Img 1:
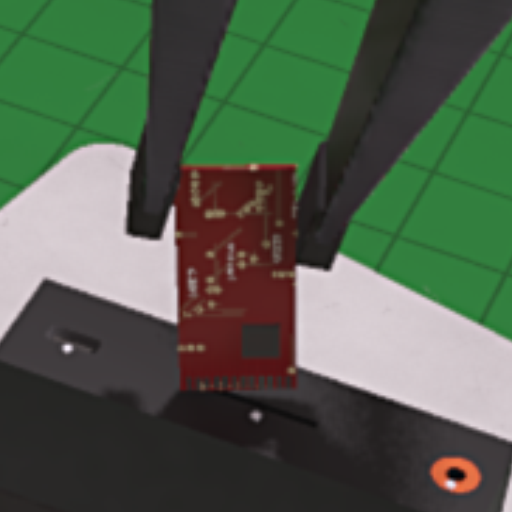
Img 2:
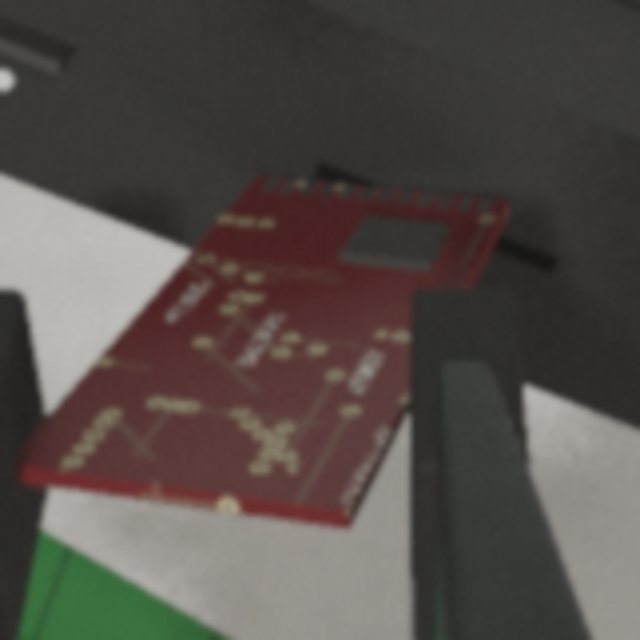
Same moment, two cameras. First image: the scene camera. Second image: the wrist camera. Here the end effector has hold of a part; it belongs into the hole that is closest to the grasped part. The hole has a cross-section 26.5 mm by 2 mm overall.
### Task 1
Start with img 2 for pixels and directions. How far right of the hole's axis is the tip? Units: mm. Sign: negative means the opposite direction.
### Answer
-6
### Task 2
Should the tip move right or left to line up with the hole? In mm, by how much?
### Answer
Right, 6 mm
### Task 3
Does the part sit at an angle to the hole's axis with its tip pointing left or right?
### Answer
Right
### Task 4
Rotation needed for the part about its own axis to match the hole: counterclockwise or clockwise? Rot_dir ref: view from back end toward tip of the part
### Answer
Clockwise
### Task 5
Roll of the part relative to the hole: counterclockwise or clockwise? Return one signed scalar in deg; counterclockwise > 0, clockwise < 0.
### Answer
21
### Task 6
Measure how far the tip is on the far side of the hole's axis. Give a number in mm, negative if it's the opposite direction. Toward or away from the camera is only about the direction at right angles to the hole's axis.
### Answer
-2
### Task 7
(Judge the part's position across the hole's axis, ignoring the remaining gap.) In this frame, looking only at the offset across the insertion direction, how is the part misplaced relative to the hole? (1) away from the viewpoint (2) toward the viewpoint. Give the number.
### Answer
2
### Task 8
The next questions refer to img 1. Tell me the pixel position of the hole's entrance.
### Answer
[261, 406]
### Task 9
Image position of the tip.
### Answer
[238, 388]
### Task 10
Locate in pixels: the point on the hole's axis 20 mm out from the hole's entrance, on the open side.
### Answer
[272, 338]
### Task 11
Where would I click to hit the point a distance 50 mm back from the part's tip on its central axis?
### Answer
[235, 206]
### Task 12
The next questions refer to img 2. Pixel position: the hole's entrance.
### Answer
[436, 217]
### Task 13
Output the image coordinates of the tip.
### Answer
[381, 194]
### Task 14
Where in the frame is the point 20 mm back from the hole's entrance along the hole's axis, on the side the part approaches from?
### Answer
[416, 309]
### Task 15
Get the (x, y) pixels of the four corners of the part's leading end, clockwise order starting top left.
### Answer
[258, 174], [509, 200], [508, 215], [258, 189]
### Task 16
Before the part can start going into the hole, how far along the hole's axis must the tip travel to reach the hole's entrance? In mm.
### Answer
2 mm
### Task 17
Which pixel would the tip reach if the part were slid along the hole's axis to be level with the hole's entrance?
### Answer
[384, 187]
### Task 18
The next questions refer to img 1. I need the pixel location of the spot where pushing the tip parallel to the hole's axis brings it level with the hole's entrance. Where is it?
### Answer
[237, 394]
